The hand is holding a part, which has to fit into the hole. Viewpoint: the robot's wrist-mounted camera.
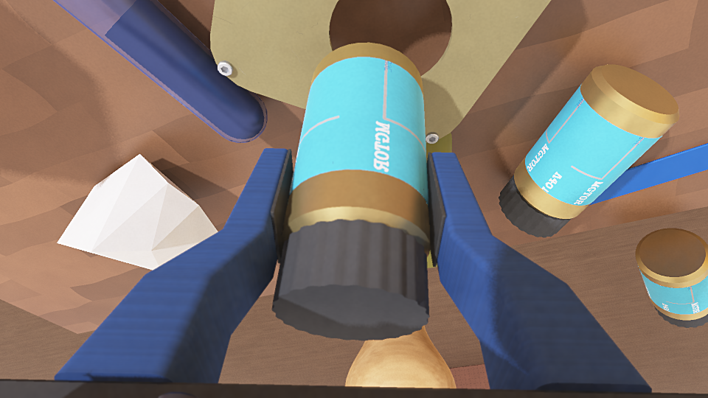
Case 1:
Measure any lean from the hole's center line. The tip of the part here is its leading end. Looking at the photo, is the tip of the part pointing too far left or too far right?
It's pointing too far right.
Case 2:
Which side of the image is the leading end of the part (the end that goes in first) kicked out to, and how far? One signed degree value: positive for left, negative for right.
-2.8°
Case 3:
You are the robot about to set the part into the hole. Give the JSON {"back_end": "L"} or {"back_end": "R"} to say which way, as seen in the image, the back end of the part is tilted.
{"back_end": "L"}
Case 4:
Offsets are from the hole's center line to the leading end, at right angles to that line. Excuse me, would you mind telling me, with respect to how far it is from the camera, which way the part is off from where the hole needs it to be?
Too far from the camera
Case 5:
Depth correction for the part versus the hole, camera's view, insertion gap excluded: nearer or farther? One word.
nearer
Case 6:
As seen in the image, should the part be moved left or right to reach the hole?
Right
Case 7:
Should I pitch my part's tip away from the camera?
Yes.
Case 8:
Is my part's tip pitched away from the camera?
No.
